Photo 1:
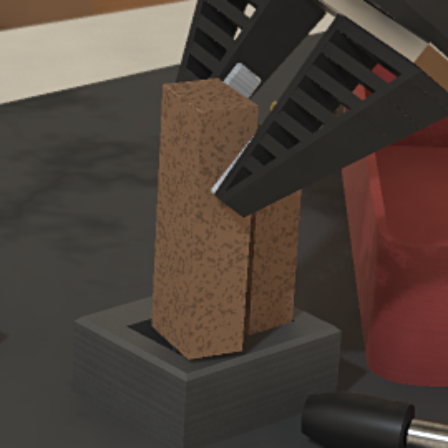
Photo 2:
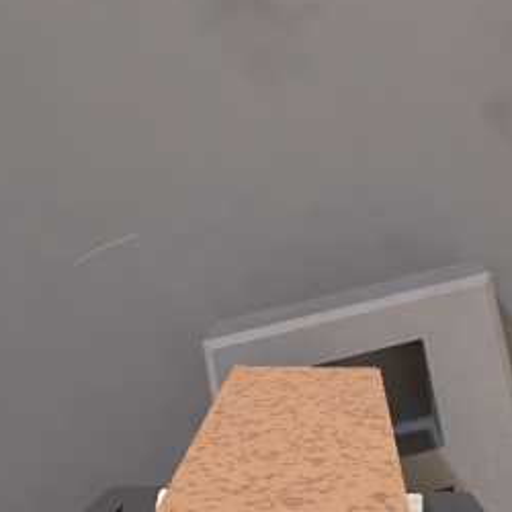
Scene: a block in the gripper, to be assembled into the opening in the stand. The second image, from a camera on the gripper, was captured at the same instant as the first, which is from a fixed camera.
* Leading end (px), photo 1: [196, 338]
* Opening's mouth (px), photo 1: [178, 333]
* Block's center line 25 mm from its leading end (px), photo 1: [201, 242]
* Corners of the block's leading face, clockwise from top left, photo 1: [151, 326], [204, 318], [242, 351], [187, 360]
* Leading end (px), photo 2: [304, 420]
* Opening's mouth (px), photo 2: [360, 411]
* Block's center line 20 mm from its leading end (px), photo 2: [298, 462]
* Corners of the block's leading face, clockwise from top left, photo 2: [233, 365], [379, 367], [374, 474], [226, 473]
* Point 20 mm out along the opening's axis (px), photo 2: [366, 450]
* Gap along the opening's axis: 2 mm
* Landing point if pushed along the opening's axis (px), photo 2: [304, 416]
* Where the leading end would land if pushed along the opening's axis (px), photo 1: [195, 345]
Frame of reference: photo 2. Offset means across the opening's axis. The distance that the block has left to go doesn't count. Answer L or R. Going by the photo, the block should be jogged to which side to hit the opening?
R
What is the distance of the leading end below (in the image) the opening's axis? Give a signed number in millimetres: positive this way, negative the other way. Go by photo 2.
1
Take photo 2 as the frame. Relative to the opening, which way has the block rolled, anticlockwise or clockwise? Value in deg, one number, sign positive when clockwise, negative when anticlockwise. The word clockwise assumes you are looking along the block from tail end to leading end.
15
